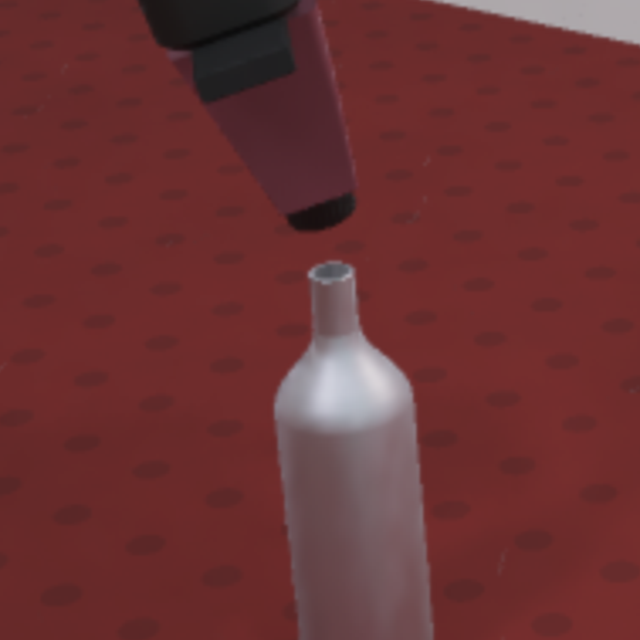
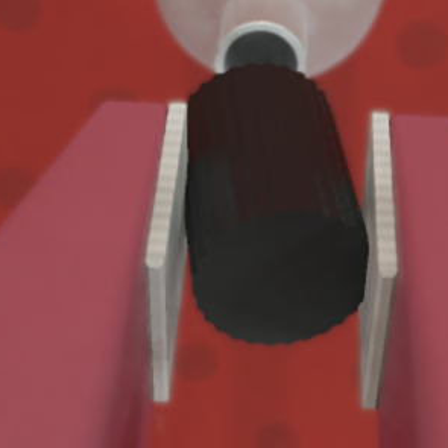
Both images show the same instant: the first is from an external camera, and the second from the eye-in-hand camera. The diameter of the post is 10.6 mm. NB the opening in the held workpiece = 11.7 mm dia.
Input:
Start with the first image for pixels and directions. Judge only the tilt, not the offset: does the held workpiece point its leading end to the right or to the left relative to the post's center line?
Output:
right

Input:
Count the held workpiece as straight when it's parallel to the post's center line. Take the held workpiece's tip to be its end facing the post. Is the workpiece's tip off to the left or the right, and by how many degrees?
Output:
The right, 11°

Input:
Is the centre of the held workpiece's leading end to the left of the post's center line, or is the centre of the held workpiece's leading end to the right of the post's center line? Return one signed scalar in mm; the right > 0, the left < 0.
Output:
-1

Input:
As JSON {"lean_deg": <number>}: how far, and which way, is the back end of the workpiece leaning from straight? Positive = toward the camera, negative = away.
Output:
{"lean_deg": 10}

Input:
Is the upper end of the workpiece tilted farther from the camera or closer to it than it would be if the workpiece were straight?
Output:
closer

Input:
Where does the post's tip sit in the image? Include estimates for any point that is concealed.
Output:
[331, 271]

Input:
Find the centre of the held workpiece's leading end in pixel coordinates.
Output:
[321, 211]

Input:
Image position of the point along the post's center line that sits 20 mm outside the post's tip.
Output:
[323, 193]

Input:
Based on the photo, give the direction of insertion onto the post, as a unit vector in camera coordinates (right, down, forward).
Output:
[0.01, 0.91, 0.41]

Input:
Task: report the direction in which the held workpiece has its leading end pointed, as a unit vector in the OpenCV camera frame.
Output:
[0.17, 0.80, 0.58]

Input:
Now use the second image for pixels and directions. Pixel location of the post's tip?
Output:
[260, 65]

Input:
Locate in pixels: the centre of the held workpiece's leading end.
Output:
[255, 128]

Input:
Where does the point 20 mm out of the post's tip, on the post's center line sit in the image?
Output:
[254, 139]

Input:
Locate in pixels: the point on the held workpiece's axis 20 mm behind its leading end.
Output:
[280, 258]

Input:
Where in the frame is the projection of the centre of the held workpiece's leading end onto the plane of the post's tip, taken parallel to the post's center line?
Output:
[260, 71]

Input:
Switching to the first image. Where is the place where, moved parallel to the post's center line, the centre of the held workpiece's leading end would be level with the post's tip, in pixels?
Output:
[327, 272]

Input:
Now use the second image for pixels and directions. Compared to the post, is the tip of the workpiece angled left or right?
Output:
Left.

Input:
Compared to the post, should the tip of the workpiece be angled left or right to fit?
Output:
Right.

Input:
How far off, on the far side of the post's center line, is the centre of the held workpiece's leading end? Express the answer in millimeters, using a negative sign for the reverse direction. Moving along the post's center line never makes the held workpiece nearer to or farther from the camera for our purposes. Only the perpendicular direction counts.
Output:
+1

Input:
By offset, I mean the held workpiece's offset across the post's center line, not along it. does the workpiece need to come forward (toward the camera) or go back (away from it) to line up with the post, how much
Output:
forward, 1 mm

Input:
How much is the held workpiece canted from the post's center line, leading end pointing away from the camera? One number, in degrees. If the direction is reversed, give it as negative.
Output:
-11
